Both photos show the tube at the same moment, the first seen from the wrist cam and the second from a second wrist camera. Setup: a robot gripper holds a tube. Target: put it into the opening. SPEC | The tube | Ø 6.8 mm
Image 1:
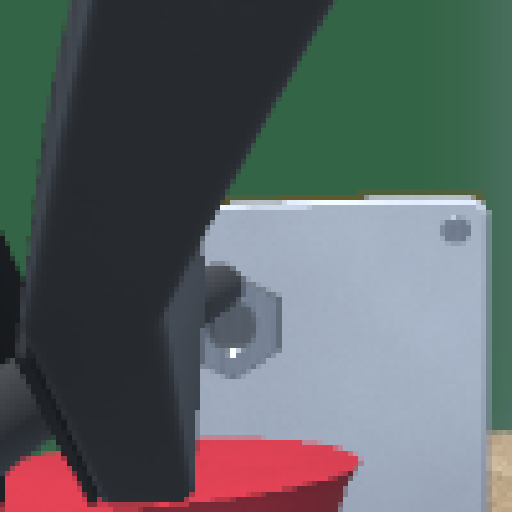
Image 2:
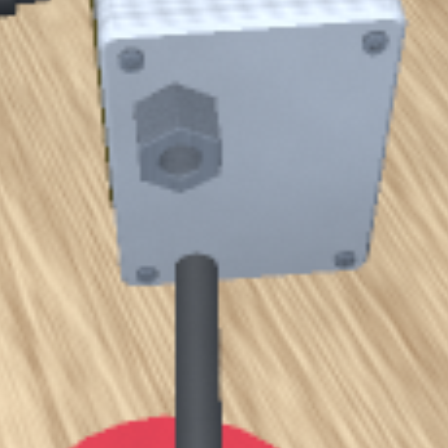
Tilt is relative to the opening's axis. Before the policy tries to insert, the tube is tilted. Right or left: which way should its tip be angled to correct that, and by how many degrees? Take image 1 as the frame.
Left, 4 degrees
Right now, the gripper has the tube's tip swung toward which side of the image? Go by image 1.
Right
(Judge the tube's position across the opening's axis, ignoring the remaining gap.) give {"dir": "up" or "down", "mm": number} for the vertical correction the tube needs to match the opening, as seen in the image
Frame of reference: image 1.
{"dir": "down", "mm": 7.9}
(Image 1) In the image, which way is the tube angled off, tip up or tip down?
Tip up
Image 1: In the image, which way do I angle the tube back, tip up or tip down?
Tip down
